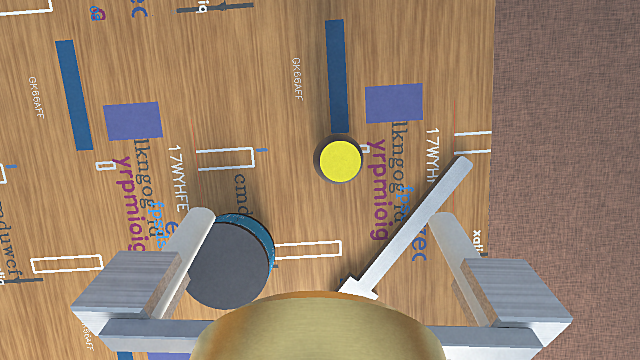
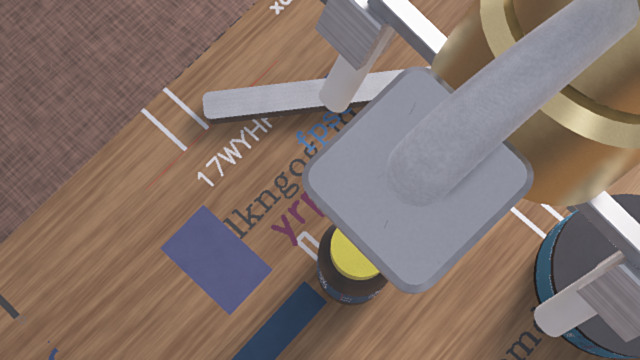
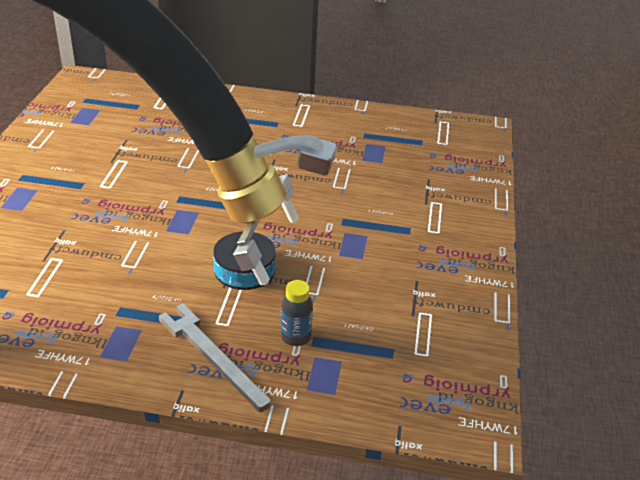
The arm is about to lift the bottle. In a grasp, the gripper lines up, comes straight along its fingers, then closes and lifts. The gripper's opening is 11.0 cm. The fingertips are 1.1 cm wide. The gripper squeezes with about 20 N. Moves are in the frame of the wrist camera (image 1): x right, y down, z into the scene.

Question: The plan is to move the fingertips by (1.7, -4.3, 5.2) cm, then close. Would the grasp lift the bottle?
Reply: Yes
